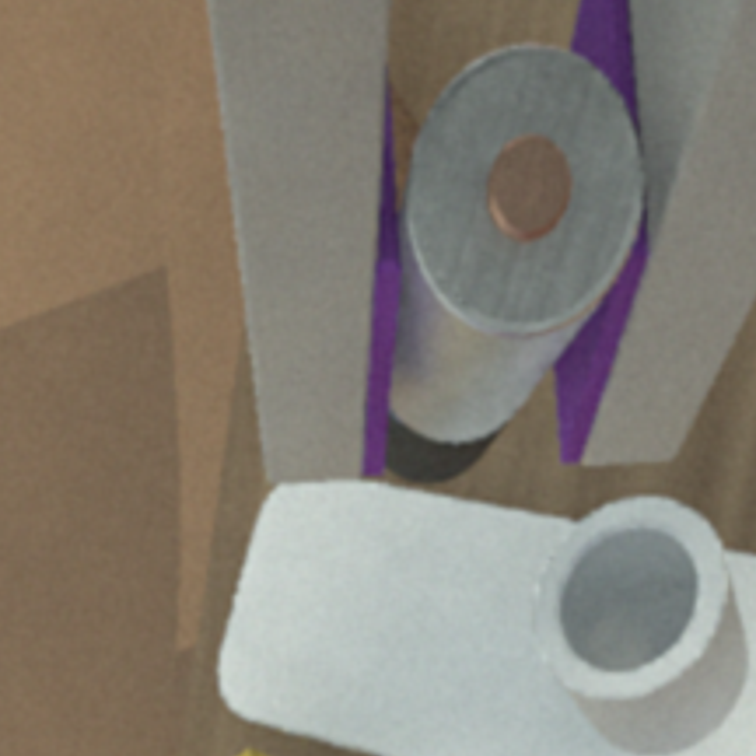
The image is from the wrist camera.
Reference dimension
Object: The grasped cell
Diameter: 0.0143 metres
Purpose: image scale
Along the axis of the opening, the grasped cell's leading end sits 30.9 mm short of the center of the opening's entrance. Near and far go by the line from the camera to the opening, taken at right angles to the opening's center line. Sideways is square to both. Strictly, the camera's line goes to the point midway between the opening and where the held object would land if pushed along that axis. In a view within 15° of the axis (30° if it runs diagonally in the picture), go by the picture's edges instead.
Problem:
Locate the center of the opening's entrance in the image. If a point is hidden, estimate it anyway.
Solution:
[626, 598]

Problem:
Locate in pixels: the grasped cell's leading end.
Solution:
[429, 401]

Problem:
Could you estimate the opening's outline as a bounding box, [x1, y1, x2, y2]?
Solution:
[558, 525, 697, 670]

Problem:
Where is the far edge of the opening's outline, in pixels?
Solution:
[594, 542]

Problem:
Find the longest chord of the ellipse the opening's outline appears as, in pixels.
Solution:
155

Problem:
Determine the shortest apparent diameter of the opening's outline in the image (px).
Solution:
128

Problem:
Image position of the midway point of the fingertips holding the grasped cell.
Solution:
[461, 334]

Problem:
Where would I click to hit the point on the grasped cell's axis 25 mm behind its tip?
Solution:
[466, 322]

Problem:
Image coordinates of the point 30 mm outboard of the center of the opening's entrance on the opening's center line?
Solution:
[571, 486]

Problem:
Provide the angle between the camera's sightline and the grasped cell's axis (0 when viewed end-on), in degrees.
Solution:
13

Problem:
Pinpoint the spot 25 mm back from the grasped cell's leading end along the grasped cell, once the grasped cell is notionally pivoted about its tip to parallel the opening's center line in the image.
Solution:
[328, 242]

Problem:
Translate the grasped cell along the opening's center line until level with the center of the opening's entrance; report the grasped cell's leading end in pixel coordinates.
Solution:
[511, 529]

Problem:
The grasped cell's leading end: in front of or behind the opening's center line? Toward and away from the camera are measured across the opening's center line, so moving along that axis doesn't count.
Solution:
Behind

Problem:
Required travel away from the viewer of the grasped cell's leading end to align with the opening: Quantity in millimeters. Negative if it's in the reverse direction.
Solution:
-15.6

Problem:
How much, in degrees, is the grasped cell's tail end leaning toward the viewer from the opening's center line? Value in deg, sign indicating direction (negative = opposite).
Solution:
+27

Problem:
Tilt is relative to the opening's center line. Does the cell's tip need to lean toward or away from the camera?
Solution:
It needs to lean toward the camera.

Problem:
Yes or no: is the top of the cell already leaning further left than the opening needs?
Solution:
no

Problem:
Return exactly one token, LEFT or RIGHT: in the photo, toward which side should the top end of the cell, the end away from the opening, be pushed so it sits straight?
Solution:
LEFT
